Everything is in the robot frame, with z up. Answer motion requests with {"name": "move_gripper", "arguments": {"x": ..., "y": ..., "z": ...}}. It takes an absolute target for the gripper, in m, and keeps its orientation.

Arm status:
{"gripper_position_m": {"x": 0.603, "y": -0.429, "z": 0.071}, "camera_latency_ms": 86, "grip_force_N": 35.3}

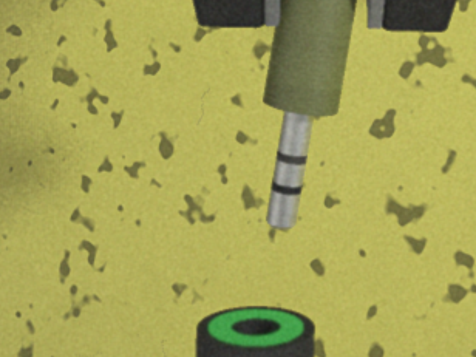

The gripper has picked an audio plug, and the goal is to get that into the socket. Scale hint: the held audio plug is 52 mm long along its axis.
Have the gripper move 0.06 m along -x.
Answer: {"name": "move_gripper", "arguments": {"x": 0.543, "y": -0.429, "z": 0.071}}
